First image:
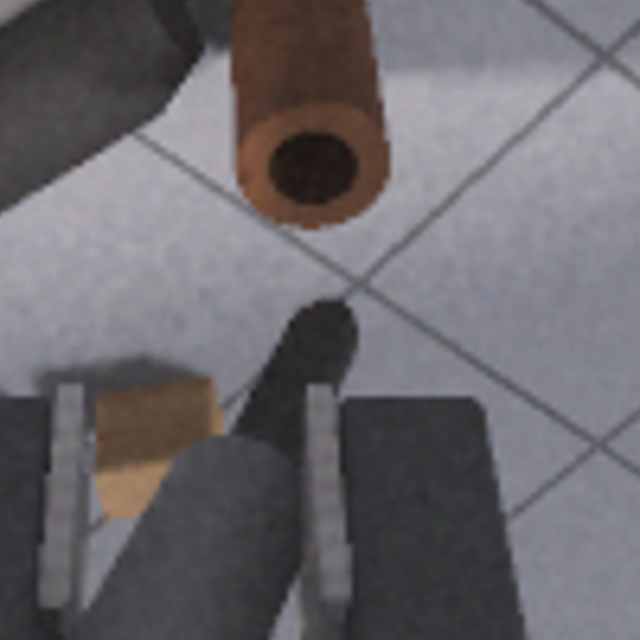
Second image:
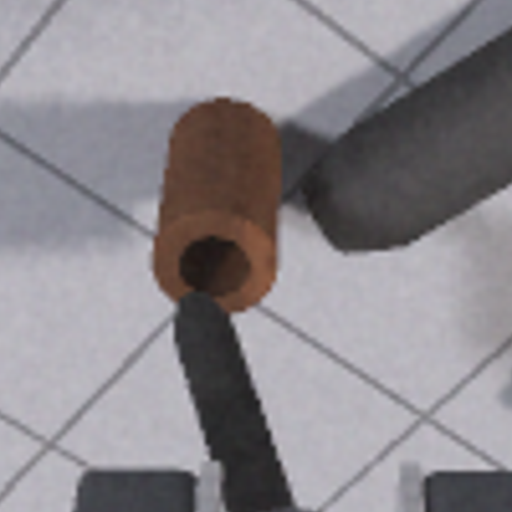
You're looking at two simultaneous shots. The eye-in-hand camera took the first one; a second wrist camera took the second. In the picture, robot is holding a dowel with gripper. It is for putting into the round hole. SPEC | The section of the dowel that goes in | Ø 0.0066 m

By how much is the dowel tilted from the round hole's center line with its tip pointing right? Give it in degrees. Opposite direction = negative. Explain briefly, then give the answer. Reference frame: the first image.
Tip at [333, 316]
30 mm back along its center line: [248, 487]
If it were straight, that would be at [356, 560]
The difference has a component of 100.7 px left
At about 12.98 px/mm, that's 100.7 / 12.98 = 7.8 mm
Its tail end leans asin(7.8 / 30) = 15° that way, so its tip points right
Final answer: 15
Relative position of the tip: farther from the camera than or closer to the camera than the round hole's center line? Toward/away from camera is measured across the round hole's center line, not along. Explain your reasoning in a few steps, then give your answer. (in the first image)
The first image: tip at [333, 316], round hole at [313, 168]
The second image: tip at [194, 304], round hole at [214, 266]
Let g be the gap along the axis, d the offset away from the first image's camera, and s the offset to the right in the first image
s ≈ 0.6 mm
In the first image it looks 13.5 mm out along the axis: 0.57 g + 0.82 d = 13.5
In the second image it looks 4.2 mm out along the axis: 0.56 g - 0.81 d + 0.18 s = 4.2
Solving: g = 15.5 mm, d = 5.7 mm
Final answer: farther
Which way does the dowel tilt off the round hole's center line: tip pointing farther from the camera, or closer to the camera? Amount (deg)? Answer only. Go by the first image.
14° farther
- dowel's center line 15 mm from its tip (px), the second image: [228, 408]
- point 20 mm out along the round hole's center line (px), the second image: [204, 370]
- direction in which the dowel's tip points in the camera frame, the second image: [-0.28, -0.68, 0.67]
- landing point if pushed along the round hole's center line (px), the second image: [202, 226]
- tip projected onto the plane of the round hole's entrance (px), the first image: [323, 215]
